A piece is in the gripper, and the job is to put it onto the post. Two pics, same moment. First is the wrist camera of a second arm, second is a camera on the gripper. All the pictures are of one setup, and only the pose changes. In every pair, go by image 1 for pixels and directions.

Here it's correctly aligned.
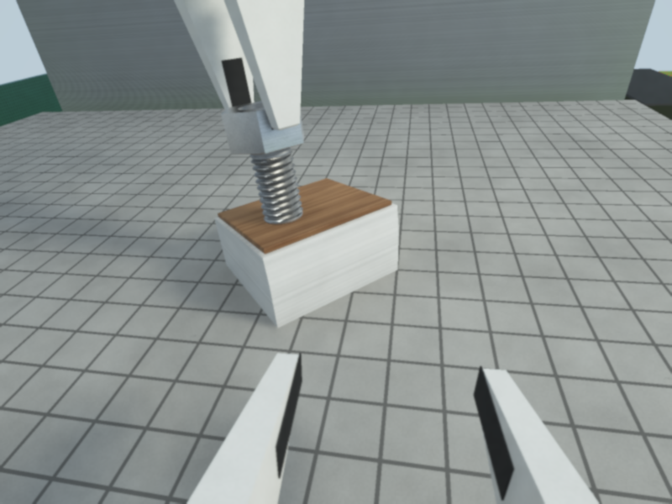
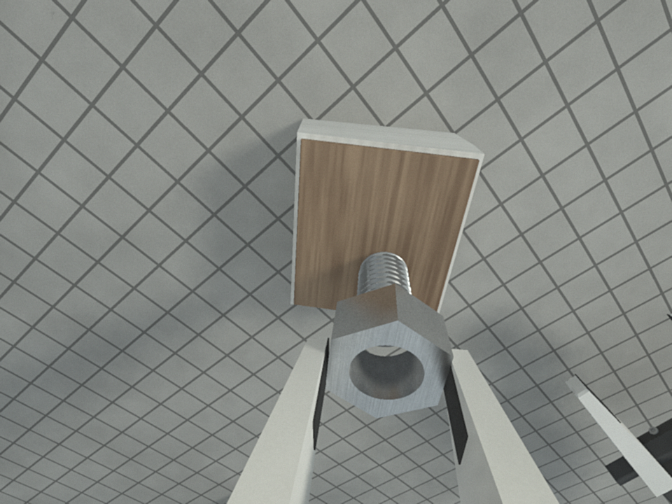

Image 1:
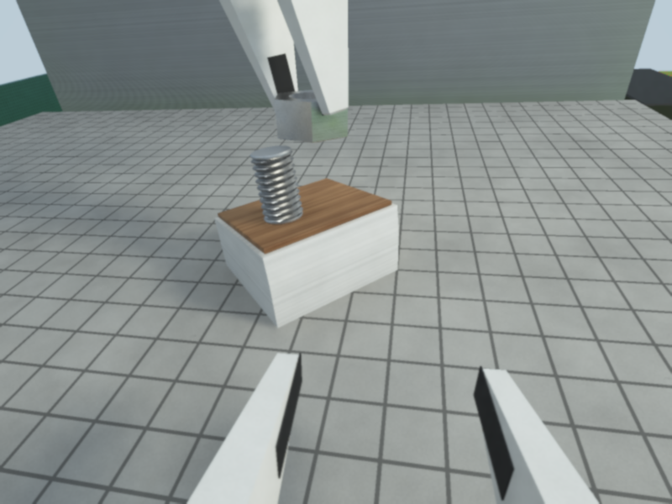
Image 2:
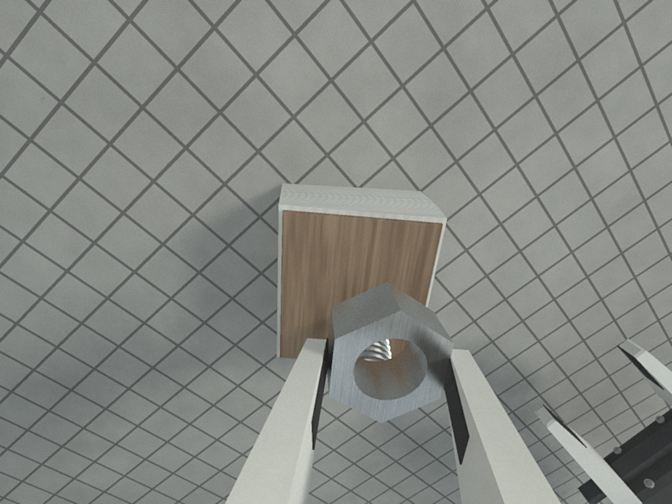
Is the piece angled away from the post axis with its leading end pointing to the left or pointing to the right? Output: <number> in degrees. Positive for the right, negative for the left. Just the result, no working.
-6

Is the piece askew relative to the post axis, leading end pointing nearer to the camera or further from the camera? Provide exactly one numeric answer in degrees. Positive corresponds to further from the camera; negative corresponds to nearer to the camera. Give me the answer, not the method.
3

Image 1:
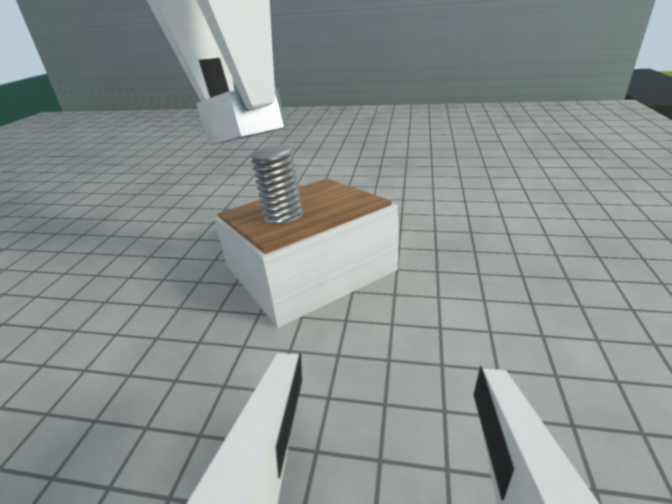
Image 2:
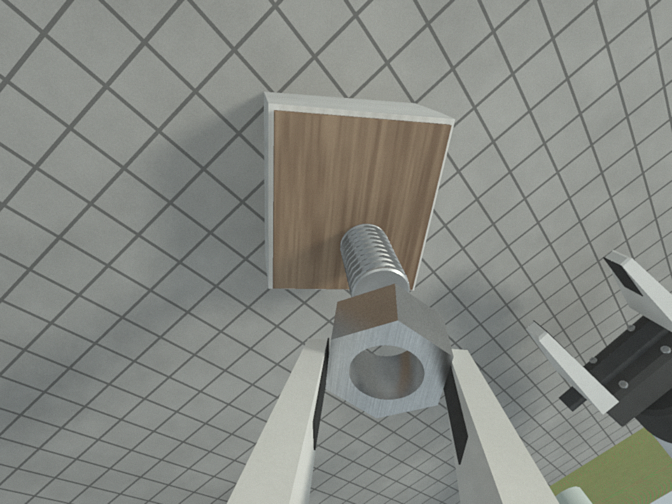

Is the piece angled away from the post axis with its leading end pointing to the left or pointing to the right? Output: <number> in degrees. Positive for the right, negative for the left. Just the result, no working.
4

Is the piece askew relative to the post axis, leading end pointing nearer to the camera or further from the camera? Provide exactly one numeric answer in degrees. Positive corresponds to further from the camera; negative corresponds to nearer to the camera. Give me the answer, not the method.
-11

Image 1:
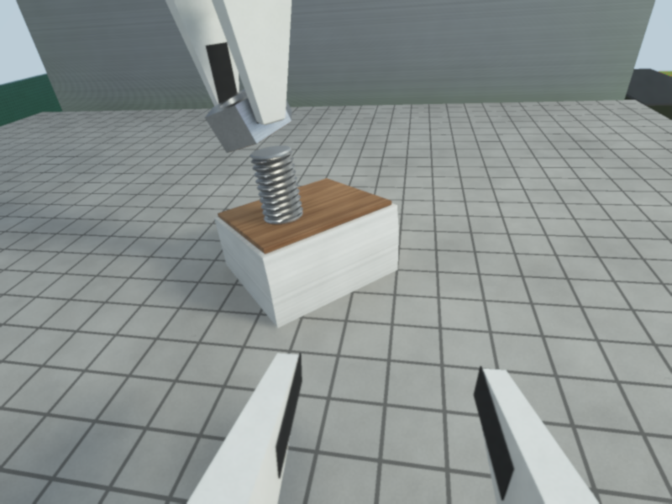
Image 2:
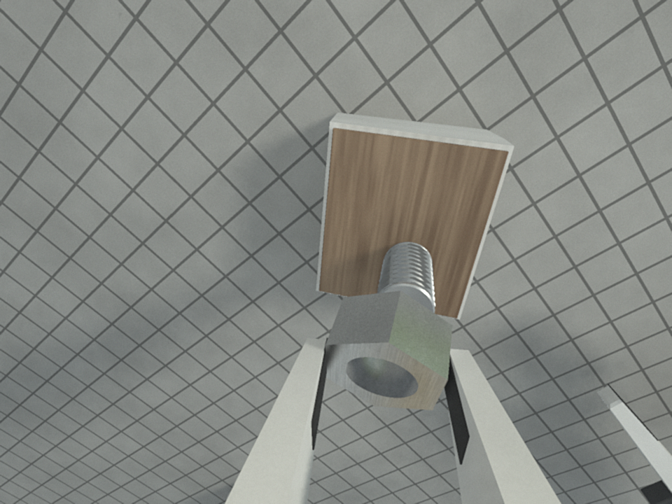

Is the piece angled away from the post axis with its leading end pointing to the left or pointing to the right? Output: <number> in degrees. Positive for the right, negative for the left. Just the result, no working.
18

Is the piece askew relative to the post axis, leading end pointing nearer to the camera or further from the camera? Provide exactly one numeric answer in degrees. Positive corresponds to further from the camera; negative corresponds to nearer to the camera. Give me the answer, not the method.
3

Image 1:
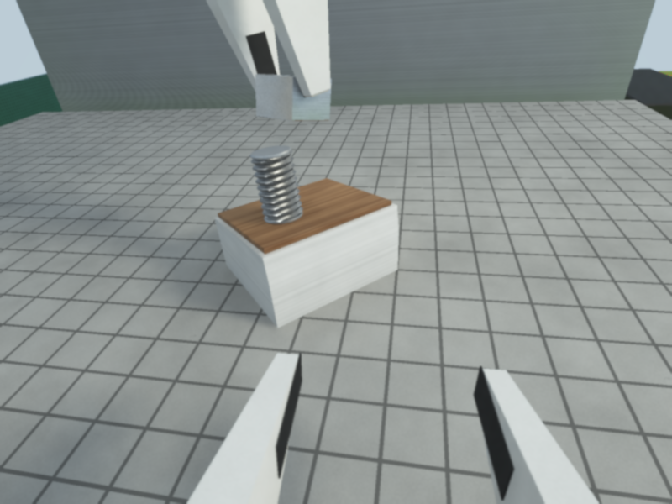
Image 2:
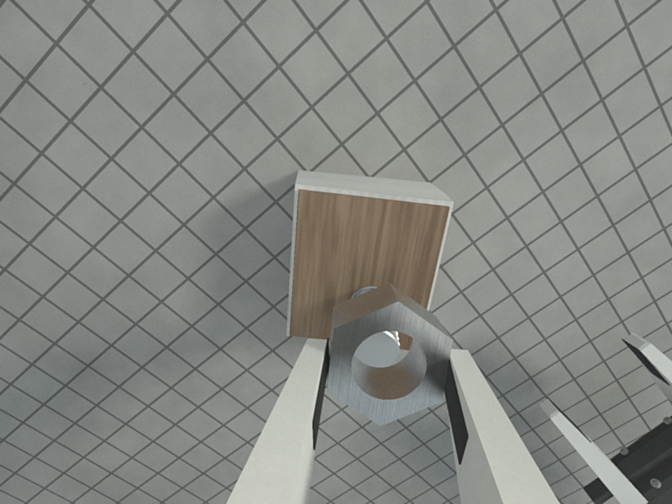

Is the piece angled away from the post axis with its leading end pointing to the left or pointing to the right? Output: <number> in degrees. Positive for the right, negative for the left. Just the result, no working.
-11

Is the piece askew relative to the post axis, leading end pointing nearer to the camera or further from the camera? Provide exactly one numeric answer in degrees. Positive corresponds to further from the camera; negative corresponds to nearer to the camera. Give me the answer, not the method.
-2

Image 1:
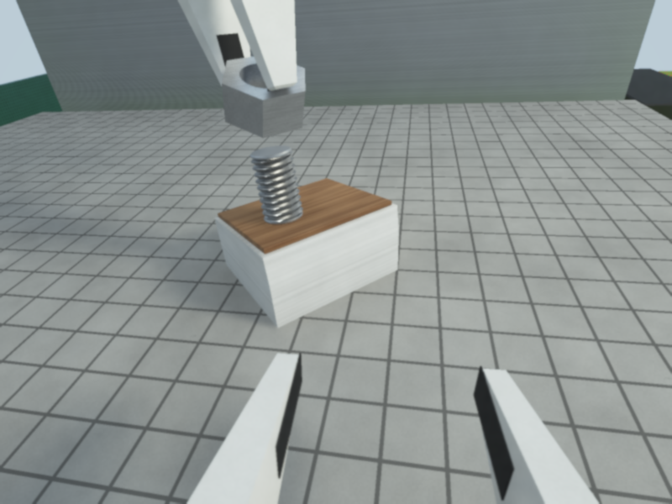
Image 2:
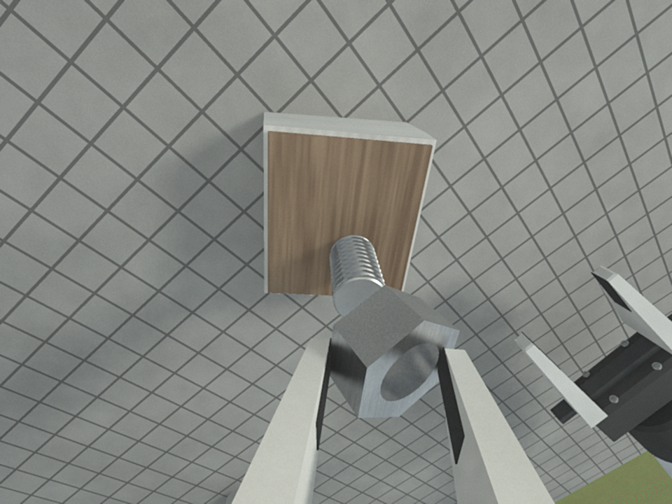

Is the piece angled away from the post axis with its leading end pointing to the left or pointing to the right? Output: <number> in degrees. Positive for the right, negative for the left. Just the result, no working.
-10

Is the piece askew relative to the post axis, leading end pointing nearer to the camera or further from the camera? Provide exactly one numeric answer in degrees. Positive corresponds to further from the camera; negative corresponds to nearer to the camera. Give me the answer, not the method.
25
